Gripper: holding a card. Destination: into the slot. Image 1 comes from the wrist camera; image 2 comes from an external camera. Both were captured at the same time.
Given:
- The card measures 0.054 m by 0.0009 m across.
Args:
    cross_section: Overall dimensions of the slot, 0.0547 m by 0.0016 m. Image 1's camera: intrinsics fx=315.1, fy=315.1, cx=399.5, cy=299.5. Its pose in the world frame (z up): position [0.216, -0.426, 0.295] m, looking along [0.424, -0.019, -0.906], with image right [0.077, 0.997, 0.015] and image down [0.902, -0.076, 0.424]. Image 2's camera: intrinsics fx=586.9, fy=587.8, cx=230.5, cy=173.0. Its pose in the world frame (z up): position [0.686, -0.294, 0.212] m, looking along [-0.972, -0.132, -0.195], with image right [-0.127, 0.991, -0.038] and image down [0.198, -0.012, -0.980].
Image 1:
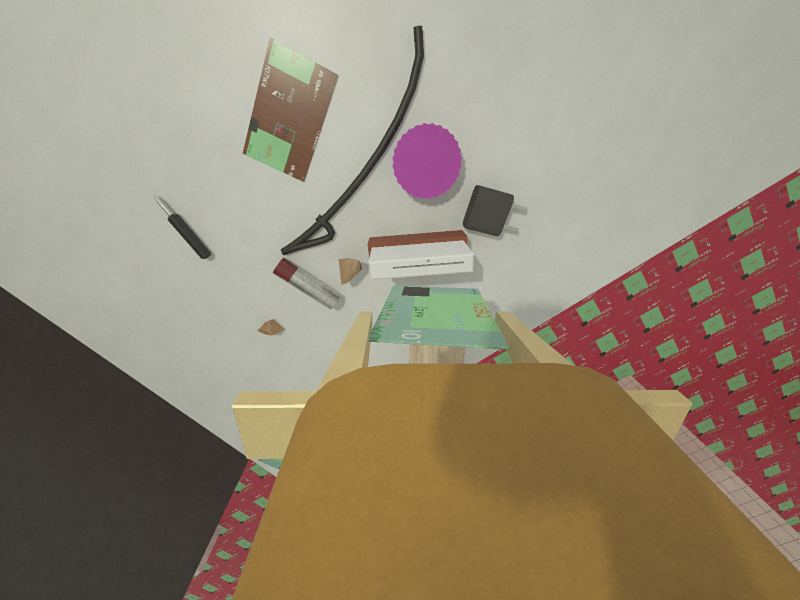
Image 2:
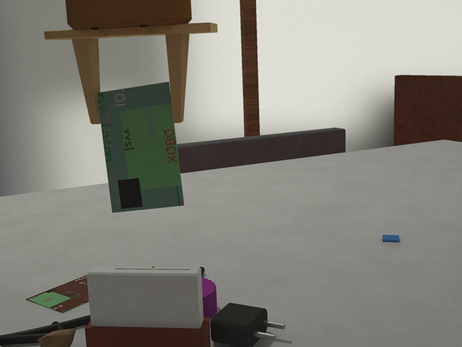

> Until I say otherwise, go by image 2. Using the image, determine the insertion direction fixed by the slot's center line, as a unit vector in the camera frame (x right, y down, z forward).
[0.04, 0.98, 0.19]
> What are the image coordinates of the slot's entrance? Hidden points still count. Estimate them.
x=151, y=269
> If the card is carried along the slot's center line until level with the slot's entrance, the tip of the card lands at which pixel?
x=151, y=269
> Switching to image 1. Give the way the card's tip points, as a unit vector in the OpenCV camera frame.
[0.10, -0.29, 0.95]
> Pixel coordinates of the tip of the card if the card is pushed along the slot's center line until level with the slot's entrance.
x=428, y=265
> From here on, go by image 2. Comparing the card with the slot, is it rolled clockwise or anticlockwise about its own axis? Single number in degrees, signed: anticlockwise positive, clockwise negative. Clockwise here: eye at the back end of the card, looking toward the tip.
-4.9
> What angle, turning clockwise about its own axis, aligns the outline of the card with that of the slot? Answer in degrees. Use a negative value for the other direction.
-4.9
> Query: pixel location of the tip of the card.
x=147, y=209
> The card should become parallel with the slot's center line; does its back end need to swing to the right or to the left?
right
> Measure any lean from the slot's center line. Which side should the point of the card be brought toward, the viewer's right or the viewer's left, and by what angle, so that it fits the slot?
The viewer's left, 3.3°
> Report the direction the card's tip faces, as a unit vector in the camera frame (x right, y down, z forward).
[0.12, 0.99, 0.03]
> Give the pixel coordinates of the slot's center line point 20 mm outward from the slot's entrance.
x=150, y=242
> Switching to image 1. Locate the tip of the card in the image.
x=435, y=287
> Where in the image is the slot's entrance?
x=428, y=265
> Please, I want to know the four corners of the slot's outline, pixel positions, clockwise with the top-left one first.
x=394, y=266, x=463, y=261, x=463, y=263, x=394, y=268
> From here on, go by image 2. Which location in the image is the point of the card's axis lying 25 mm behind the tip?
x=143, y=174
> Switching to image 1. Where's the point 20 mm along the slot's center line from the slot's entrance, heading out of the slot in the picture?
x=431, y=274
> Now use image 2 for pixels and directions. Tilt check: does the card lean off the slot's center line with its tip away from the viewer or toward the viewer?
toward
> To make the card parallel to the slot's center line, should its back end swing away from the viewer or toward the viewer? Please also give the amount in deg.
9.9° toward
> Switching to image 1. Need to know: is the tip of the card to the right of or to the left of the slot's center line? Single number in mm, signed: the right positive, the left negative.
-0.1
